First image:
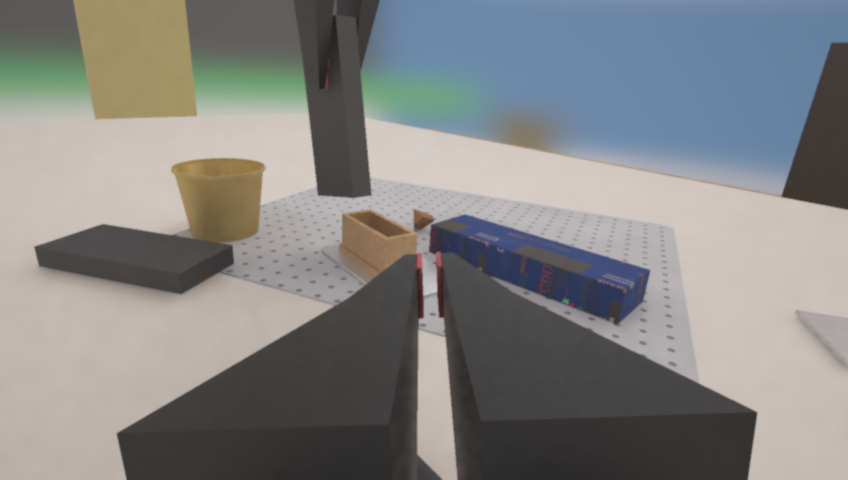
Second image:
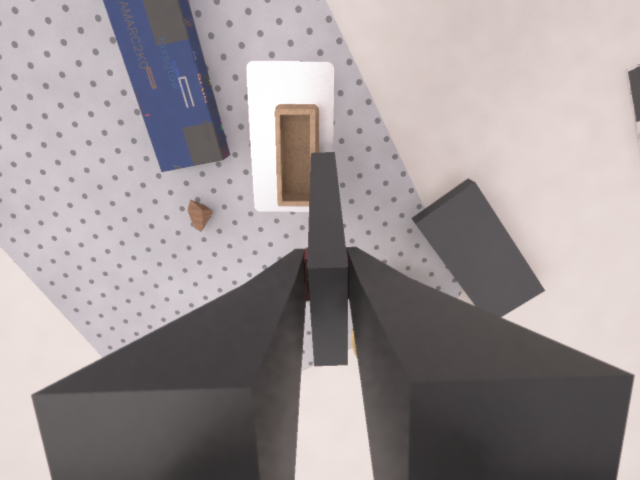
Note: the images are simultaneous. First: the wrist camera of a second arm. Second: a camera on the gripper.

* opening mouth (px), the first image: [378, 222]
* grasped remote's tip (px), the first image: [343, 195]
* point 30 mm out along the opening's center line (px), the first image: [379, 173]
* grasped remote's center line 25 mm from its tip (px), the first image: [339, 153]
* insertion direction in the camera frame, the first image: [-0.06, 0.94, 0.35]
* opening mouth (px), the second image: [295, 160]
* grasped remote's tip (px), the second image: [324, 191]
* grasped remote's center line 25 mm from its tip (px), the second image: [325, 214]
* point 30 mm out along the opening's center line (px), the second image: [292, 170]
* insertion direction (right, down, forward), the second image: [-0.01, -0.35, 0.94]
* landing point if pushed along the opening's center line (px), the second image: [323, 185]
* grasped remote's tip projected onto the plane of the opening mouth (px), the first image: [343, 220]

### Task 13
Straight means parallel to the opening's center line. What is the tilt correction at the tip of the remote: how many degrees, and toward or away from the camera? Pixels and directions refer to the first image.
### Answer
10° away from the camera

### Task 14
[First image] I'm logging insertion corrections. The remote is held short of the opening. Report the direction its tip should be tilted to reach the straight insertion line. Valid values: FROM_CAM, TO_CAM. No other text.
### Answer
FROM_CAM

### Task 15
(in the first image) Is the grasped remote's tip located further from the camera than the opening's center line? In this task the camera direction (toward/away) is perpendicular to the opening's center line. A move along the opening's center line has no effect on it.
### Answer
yes

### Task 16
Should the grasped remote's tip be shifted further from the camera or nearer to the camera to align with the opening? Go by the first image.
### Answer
nearer

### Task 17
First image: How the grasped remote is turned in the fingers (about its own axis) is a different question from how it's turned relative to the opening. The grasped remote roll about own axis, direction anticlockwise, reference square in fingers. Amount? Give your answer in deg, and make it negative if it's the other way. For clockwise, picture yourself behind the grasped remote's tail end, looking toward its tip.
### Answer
0

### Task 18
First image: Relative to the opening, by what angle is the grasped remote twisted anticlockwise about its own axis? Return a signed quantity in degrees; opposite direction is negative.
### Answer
+3

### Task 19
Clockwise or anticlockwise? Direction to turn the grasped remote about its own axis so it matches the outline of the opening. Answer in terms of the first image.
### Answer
clockwise

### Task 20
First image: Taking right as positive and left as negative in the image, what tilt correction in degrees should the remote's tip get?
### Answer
-6°

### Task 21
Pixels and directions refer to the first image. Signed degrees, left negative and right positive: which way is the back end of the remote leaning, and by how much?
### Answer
-6°
